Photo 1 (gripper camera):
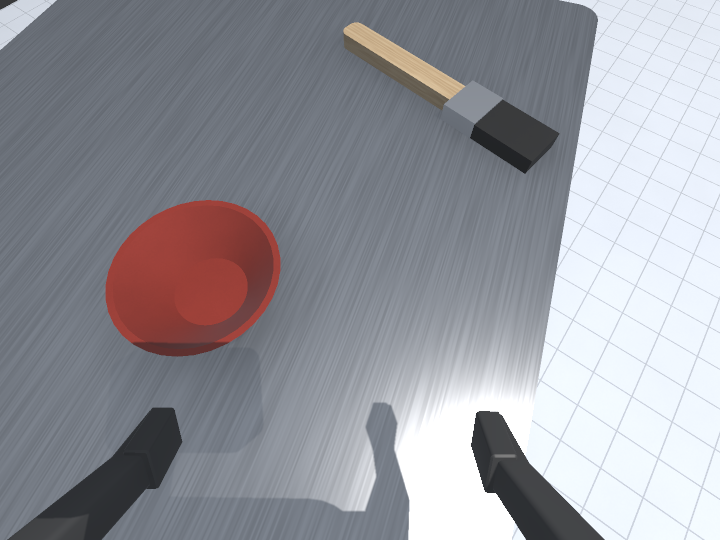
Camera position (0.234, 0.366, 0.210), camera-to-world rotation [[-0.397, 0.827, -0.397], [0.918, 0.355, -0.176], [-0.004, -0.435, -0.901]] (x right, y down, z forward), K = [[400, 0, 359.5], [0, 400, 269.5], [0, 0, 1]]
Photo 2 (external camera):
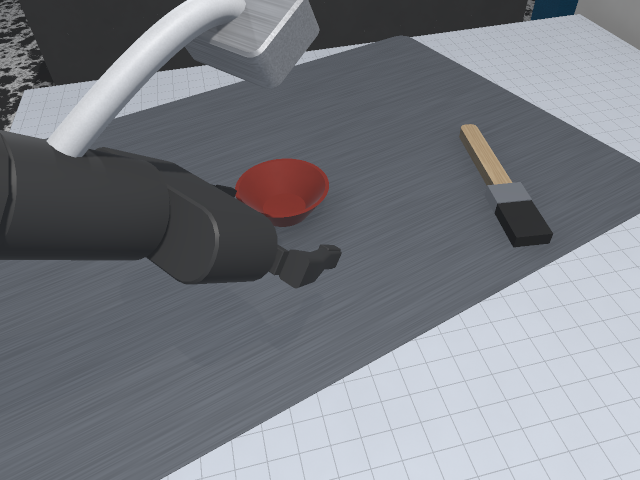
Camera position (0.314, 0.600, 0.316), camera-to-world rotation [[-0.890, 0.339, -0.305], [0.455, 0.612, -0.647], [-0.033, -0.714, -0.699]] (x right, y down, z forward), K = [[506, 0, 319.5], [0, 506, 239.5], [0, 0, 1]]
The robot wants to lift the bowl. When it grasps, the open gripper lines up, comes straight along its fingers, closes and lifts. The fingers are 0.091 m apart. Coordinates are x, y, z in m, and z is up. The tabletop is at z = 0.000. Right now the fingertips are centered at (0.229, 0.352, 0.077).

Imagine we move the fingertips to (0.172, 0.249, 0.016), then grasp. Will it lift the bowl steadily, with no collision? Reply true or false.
true

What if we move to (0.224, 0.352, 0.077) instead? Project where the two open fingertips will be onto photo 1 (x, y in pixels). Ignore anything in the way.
(188, 409) and (477, 413)

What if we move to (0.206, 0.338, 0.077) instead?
(184, 341) and (452, 343)

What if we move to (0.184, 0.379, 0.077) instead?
(320, 328) and (586, 331)

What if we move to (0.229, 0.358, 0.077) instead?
(195, 433) and (492, 437)
